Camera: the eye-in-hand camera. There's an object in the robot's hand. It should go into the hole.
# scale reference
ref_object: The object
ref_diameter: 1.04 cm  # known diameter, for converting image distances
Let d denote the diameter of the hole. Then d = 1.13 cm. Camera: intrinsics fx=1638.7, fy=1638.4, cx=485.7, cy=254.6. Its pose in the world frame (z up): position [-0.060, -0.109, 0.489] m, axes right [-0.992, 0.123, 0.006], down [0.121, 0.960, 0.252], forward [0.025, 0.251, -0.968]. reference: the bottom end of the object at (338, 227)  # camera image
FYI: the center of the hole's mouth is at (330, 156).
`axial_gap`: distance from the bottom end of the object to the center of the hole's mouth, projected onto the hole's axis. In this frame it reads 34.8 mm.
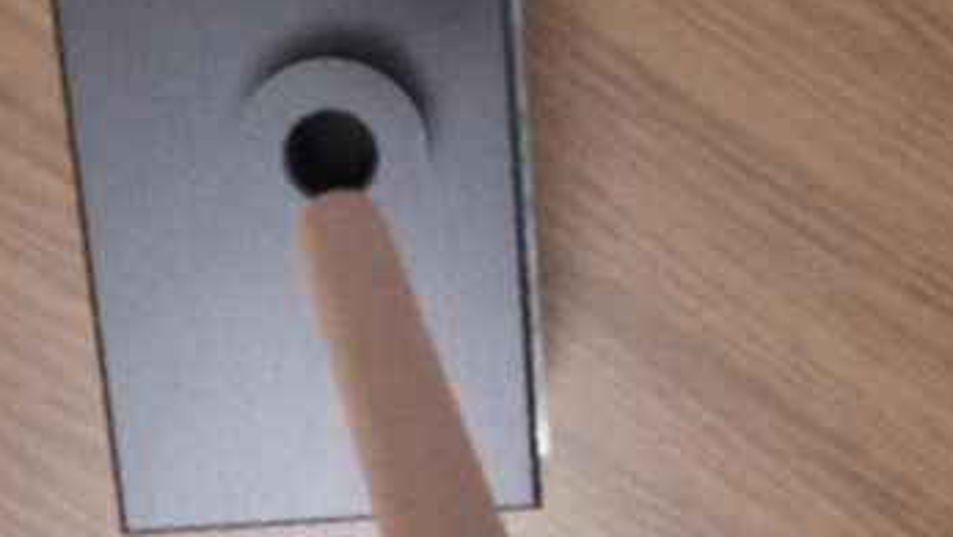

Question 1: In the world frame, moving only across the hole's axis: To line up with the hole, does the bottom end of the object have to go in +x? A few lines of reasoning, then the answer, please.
Move right ≈ -3.8 mm, along [-0.99, 0.12, 0.00]
Move down in the image ≈ -1.1 mm, along [0.12, 0.99, 0.00]
x: -3.8 × -0.99 + -1.1 × 0.12 = 3.6 mm
Answer: yes
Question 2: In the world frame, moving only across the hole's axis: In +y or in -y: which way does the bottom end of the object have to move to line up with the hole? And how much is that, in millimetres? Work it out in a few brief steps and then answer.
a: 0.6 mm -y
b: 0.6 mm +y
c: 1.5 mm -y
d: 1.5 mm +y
Move right ≈ -3.8 mm, along [-0.99, 0.12, 0.00]
Move down in the image ≈ -1.1 mm, along [0.12, 0.99, 0.00]
y: -3.8 × 0.12 + -1.1 × 0.99 = -1.5 mm
Answer: c
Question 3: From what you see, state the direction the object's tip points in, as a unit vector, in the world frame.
[0.20, -0.30, -0.93]
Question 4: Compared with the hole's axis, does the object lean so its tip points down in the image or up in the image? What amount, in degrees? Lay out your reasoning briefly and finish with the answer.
Tip at (338, 227)
50 mm back along its center line: (434, 510)
If it were straight, that would be at (289, 370)
The difference has a component of 154.5 px down in the image
At about 11.15 px/mm, that's 154.5 / 11.15 = 13.9 mm
Its rear end leans asin(13.9 / 50) = 16° that way, so its tip points up in the image
Answer: up, 16 degrees
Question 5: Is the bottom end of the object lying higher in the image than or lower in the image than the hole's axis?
lower
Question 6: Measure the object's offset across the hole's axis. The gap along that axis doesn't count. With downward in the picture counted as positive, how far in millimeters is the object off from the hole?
+1.1 mm
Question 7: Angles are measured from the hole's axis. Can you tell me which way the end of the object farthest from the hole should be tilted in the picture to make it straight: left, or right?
Left
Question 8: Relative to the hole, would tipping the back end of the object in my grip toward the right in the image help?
No
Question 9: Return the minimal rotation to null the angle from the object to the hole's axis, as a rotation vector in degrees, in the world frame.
[18, 12, 0]
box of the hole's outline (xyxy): [287, 114, 373, 198]
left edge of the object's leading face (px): (302, 231)
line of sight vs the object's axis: 31 degrees
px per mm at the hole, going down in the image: 7.4
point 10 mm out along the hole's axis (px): (323, 172)
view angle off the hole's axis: 12 degrees
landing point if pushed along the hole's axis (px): (360, 165)
